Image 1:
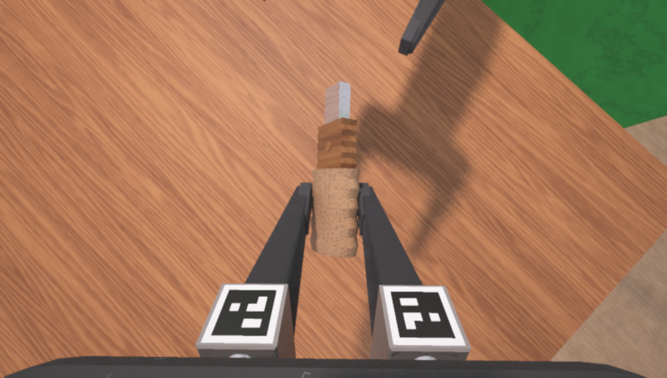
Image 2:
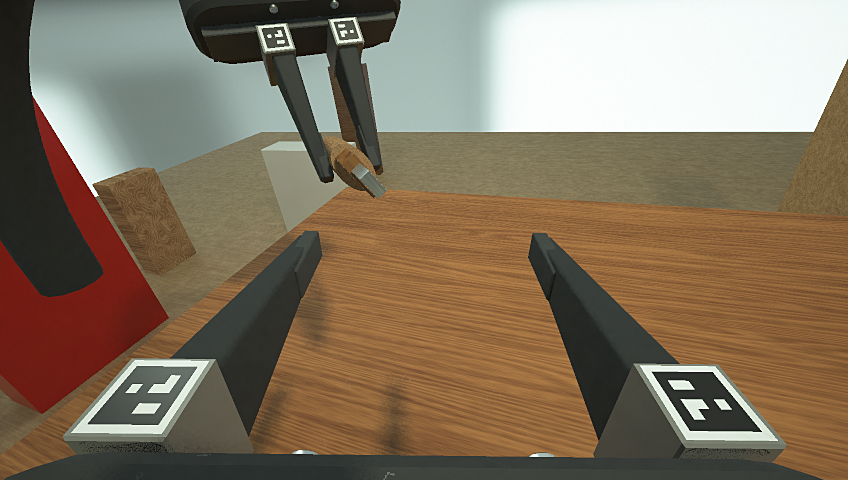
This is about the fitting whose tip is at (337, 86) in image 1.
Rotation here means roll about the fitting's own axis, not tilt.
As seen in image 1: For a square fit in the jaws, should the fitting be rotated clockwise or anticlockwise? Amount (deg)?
Anticlockwise, 31°

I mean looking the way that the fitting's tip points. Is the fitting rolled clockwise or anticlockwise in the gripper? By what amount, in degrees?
Clockwise, 31°
